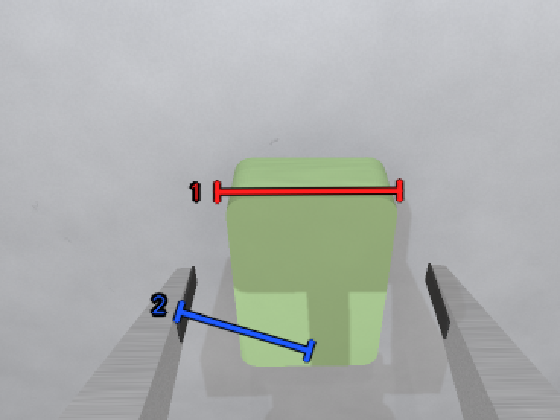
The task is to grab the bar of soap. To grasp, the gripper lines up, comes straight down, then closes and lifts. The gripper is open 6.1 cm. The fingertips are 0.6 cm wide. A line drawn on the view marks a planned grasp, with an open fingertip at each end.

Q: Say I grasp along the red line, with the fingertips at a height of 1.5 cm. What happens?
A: It's held firmly, and lifts cleanly.
